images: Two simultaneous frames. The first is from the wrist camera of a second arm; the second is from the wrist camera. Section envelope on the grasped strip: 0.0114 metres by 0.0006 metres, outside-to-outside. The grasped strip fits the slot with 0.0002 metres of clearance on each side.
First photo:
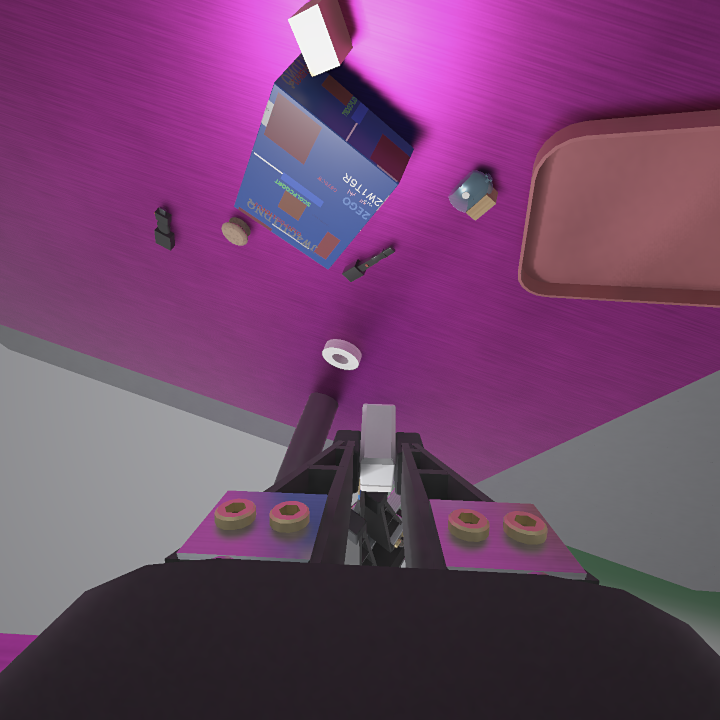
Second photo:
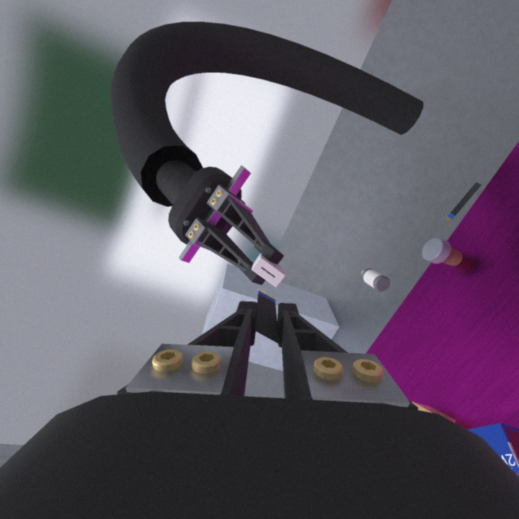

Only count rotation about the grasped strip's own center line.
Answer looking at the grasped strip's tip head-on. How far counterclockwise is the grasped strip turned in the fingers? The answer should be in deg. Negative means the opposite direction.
+28

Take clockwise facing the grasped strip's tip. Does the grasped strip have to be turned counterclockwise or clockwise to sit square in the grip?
clockwise

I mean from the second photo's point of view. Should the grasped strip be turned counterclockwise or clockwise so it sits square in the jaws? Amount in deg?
counterclockwise, 28 degrees

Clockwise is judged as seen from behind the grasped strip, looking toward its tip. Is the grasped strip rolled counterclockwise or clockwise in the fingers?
clockwise
